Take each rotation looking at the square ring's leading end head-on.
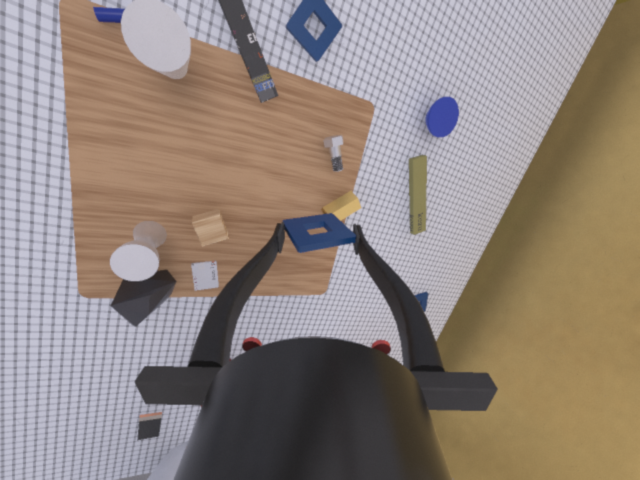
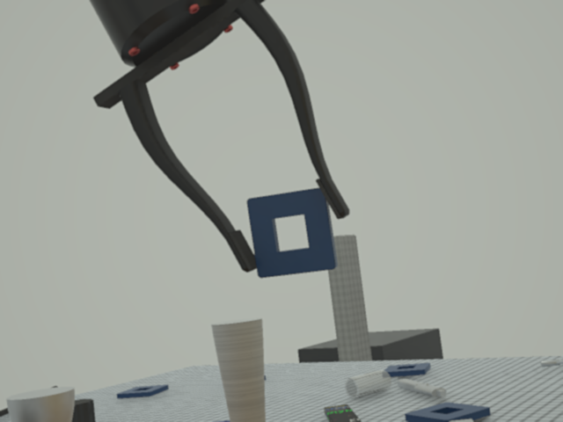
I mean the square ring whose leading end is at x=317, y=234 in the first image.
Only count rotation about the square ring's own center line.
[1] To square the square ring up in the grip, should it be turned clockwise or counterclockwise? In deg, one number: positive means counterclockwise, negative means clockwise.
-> 21.8

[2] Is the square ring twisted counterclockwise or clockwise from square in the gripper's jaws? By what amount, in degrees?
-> Clockwise, 21.8°
